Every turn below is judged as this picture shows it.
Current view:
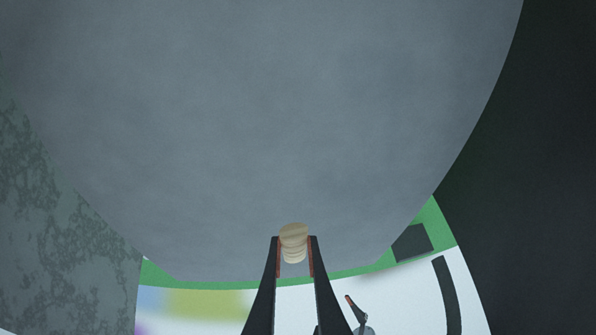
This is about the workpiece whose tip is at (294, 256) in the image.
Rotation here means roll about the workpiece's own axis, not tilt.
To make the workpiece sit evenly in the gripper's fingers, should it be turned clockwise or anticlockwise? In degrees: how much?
Clockwise, 13°
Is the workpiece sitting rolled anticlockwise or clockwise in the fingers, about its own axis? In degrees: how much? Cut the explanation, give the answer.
Anticlockwise, 13°
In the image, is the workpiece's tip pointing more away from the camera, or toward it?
Away
